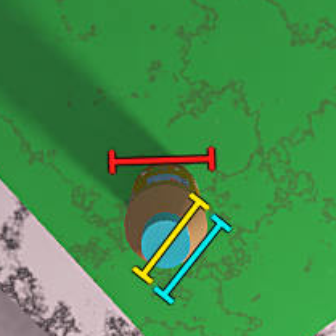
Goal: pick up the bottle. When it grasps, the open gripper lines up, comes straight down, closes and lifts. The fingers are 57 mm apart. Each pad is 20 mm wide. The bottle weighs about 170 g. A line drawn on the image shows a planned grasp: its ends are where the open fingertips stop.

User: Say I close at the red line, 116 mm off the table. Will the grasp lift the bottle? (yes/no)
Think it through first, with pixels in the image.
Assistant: Open fingertips: (112, 161) and (211, 158)
Way in: clear.
Between the pads: nothing. They close 20 mm to the side of it.
Answer: no
